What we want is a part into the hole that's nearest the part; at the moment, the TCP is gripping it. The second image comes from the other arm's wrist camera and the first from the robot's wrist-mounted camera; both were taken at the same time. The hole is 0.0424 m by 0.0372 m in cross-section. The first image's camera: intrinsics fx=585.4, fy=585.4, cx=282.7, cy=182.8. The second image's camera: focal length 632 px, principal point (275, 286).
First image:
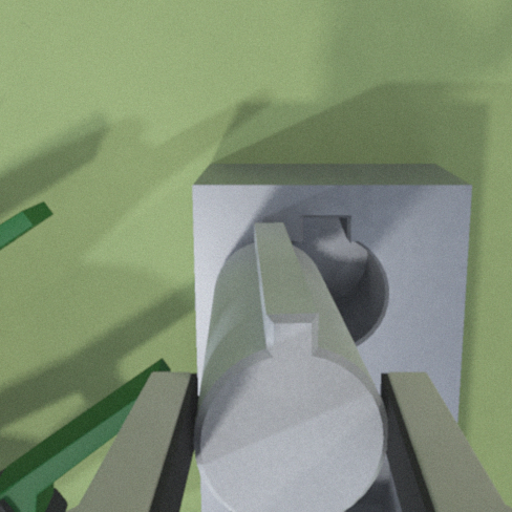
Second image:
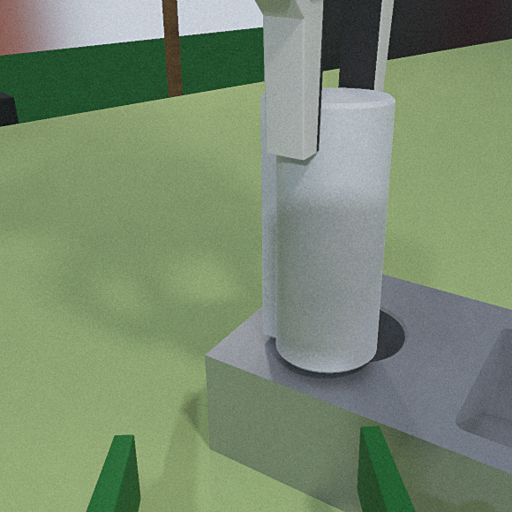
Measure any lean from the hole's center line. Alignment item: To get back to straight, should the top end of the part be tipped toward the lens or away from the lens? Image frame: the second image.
The top end should be tipped 5° toward the lens.
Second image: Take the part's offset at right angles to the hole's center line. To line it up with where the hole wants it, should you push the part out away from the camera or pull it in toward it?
Push out
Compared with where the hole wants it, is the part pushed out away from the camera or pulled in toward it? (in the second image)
Pulled in
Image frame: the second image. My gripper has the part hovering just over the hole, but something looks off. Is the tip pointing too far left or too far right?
Too far right.
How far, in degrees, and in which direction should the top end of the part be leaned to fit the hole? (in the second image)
2° to the right
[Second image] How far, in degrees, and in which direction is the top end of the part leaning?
2° to the left
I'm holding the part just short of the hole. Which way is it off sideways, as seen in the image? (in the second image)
Left.
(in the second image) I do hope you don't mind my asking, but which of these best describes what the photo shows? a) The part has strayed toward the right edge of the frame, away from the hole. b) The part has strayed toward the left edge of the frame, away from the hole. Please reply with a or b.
b
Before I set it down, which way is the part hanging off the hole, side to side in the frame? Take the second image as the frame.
Left
